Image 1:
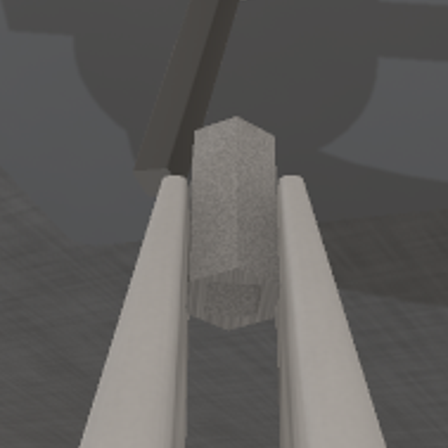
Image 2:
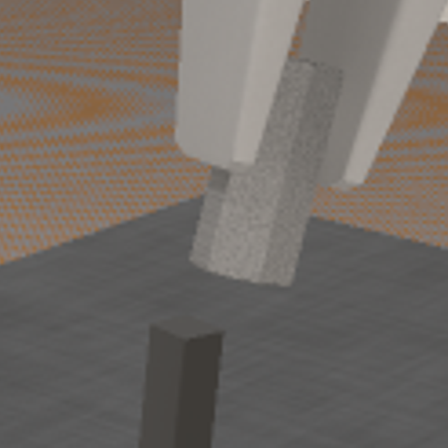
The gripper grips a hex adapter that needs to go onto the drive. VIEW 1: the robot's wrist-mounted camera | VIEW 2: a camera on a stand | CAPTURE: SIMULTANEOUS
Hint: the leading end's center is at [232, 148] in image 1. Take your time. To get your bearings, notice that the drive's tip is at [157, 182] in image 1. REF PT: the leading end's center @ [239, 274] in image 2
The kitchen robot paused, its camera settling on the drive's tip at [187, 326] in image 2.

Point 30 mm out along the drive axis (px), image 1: [104, 353]
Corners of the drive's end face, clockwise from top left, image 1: [131, 171], [167, 168], [184, 194], [148, 196]
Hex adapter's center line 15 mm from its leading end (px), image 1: [232, 227]
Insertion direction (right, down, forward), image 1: [0.20, -0.80, 0.57]
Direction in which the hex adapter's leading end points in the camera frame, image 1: [0.00, -0.74, 0.67]
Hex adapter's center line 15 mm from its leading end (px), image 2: [269, 155]
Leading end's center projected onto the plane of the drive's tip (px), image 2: [238, 286]
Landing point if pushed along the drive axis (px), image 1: [234, 140]

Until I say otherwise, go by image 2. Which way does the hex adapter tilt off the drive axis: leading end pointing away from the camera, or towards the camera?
Towards

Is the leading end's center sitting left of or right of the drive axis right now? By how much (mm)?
5.5 mm right

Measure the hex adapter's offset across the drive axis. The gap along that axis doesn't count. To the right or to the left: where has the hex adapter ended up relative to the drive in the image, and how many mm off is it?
To the right, 5.5 mm

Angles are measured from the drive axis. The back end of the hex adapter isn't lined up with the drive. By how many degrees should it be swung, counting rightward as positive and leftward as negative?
-8°

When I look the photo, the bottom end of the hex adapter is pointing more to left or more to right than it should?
left

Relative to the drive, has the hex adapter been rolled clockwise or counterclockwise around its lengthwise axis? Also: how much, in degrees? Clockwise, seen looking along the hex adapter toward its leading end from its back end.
25° clockwise

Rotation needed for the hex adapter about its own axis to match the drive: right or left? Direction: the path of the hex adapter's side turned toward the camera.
Right

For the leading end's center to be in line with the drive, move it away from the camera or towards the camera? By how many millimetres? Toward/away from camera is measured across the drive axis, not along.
17.2 mm towards

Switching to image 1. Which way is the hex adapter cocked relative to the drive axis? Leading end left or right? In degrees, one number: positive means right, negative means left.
-10

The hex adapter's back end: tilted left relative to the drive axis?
No
